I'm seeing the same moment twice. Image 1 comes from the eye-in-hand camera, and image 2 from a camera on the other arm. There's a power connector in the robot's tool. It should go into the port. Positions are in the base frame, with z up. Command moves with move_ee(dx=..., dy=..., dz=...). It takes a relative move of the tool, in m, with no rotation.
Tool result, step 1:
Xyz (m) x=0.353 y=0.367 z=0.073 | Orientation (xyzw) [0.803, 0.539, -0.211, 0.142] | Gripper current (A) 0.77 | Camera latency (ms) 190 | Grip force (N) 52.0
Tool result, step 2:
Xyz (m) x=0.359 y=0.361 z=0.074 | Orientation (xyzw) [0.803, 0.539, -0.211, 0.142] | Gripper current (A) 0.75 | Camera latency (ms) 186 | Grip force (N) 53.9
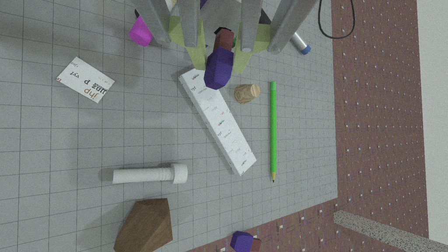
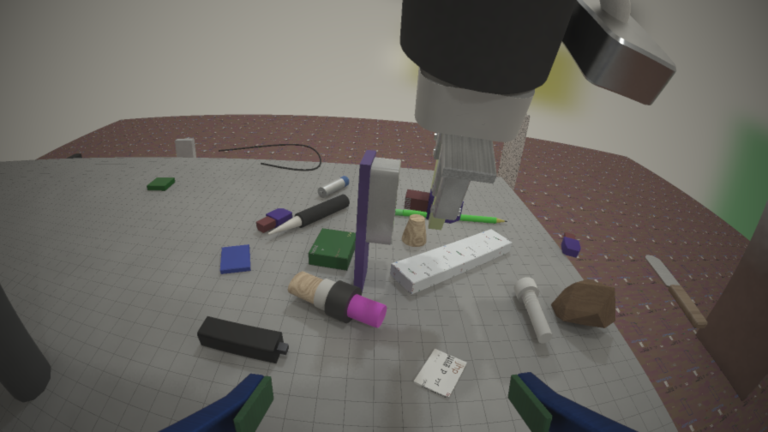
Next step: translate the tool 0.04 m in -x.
move_ee(dx=-0.040, dy=0.000, dz=0.000)
